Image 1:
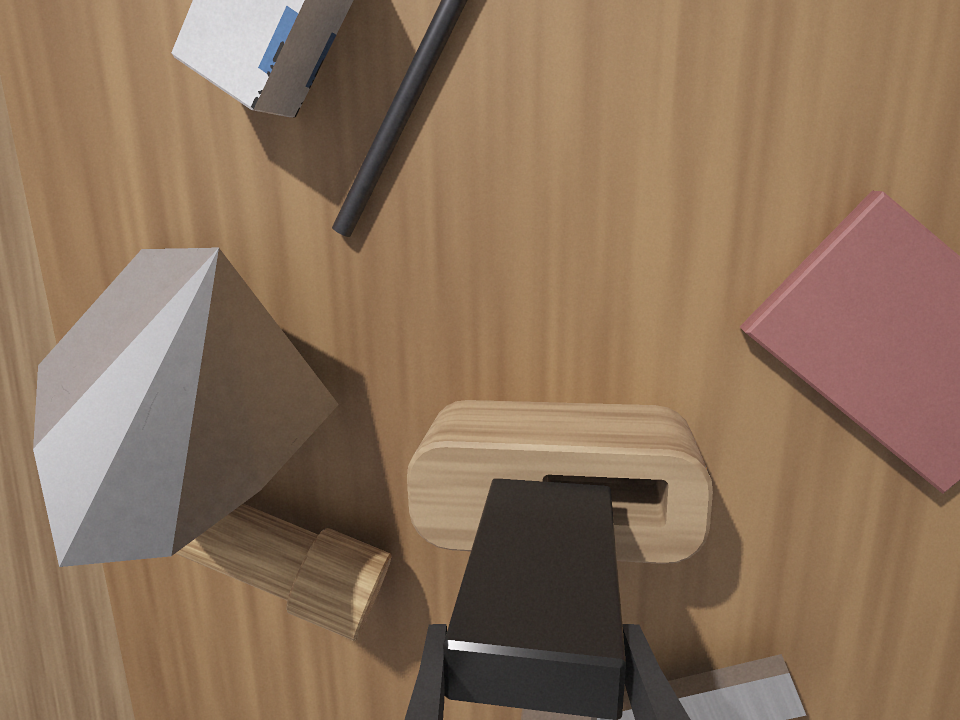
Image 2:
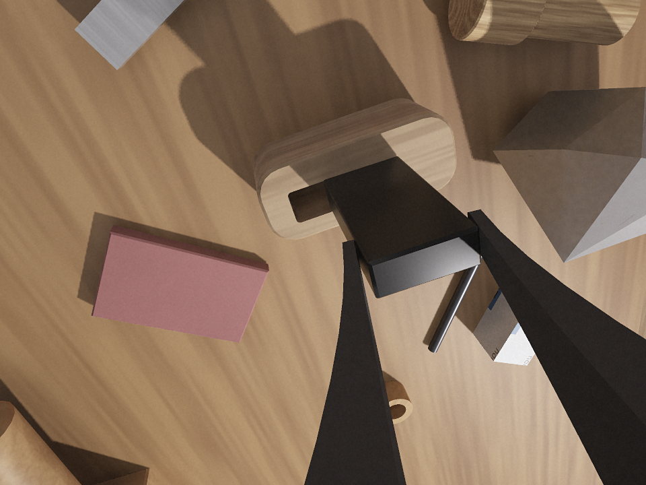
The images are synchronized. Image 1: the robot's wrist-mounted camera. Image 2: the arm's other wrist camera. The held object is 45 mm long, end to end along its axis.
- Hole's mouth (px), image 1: [603, 501]
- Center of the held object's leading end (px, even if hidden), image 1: [550, 502]
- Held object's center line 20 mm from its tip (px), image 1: [543, 563]
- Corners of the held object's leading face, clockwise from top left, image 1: [495, 479], [606, 487], [604, 524], [495, 515]
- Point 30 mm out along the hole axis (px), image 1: [610, 603]
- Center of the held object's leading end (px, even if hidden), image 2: [363, 181]
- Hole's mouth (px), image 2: [330, 195]
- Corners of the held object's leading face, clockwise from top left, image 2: [325, 181], [396, 157], [400, 182], [331, 205]
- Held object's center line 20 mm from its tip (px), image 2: [385, 210]
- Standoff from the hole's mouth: 0.1 mm
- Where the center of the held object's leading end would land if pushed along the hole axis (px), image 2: [363, 181]
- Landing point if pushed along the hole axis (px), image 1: [550, 501]
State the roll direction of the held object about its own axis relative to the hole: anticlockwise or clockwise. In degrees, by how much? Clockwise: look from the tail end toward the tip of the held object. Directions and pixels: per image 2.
1° clockwise
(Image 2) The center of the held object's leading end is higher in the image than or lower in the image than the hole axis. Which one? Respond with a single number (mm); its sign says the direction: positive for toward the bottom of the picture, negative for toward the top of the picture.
-3.5
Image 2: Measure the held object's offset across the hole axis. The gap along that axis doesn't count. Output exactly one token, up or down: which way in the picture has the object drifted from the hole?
up
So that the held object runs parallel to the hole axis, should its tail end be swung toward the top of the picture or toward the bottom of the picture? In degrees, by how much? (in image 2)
0°
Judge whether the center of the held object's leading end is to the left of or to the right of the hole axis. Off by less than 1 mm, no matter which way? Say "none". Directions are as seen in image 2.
Right
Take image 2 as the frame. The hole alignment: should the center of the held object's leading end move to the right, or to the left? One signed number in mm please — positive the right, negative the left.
-9.5
